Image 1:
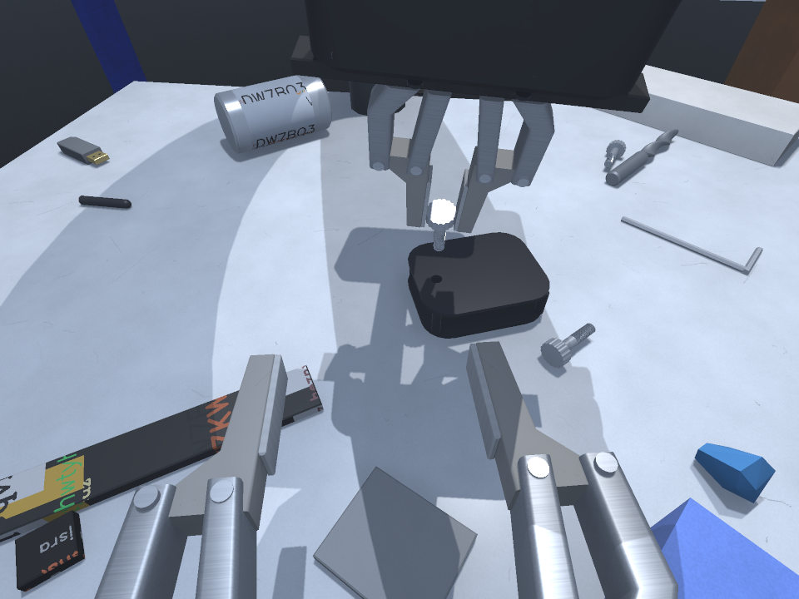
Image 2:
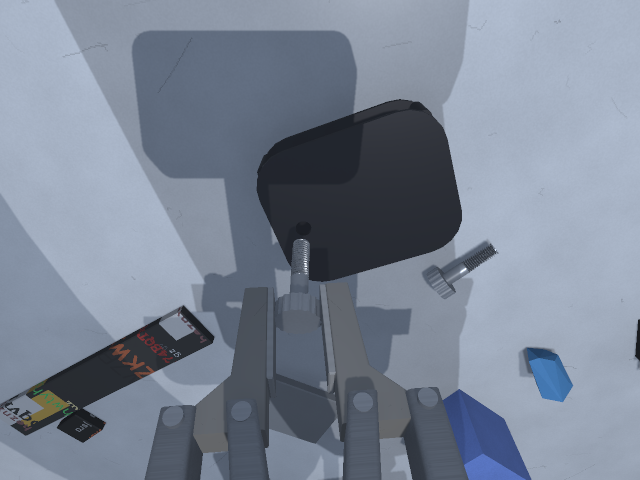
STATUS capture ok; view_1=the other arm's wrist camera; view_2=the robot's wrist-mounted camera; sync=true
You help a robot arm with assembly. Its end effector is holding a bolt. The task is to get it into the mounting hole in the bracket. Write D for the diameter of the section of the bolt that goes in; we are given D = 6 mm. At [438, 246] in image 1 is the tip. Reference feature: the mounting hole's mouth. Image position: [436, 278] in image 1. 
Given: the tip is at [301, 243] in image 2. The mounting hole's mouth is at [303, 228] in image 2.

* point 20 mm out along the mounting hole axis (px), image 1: [438, 251]
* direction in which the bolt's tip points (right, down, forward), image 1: [0.05, 0.42, 0.91]
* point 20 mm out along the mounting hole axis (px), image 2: [301, 255]
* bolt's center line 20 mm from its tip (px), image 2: [299, 291]
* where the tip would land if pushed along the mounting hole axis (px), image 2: [303, 218]
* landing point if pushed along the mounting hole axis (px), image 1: [436, 273]

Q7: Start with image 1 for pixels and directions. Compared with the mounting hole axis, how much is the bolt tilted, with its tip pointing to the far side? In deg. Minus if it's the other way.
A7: +19

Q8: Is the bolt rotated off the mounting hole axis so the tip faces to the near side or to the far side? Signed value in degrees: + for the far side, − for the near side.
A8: +19

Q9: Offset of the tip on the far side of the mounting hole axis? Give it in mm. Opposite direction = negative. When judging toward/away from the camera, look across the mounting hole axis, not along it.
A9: +4.2

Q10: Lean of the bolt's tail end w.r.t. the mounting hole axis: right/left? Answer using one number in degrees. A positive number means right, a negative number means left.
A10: 0
